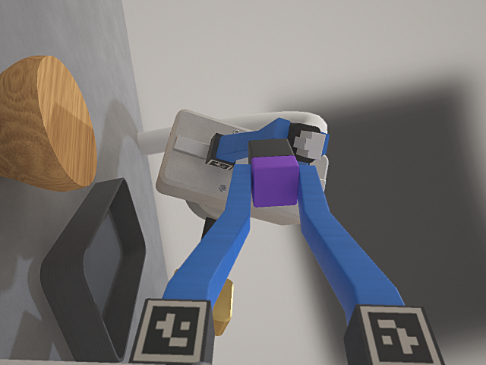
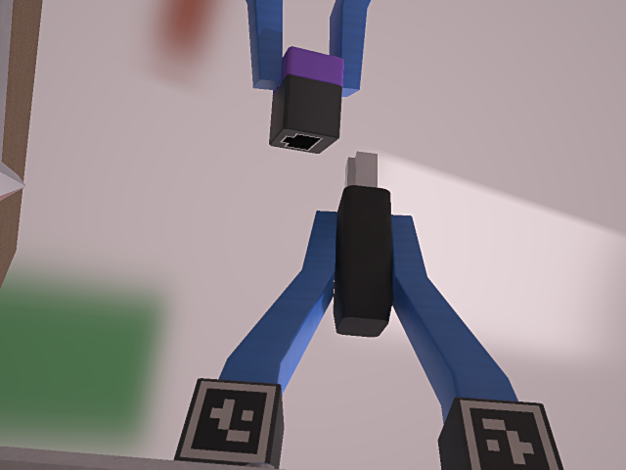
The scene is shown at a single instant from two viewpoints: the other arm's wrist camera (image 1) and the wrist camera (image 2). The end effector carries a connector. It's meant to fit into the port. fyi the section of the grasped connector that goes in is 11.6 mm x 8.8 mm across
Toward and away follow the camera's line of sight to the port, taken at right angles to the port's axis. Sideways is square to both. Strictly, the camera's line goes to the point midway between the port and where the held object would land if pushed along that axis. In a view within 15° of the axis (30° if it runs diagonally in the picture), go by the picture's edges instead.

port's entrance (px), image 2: (302, 142)
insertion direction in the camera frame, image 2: [0.06, -0.99, 0.13]
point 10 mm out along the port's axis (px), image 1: (265, 147)
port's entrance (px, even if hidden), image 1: (267, 157)
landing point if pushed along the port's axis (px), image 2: (363, 156)
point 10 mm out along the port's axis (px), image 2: (300, 174)
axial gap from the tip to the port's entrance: 2.3 mm
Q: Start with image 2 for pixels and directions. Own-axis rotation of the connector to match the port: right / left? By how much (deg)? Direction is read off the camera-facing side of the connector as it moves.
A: 15 deg right
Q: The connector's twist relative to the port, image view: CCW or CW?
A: CCW
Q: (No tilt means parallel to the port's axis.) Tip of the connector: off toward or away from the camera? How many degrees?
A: Away, 21°
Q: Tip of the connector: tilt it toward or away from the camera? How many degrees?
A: Toward, 21°
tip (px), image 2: (363, 163)
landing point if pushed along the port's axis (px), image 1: (317, 148)
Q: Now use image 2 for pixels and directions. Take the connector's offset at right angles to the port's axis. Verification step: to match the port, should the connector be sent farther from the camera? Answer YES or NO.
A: NO
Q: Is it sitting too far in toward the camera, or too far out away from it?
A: Too far out away from it
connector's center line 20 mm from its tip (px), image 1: (301, 142)
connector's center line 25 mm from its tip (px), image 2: (362, 229)
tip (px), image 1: (316, 146)
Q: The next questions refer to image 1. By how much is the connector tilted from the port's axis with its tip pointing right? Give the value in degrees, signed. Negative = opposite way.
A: 14
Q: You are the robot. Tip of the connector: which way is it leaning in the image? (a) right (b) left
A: a
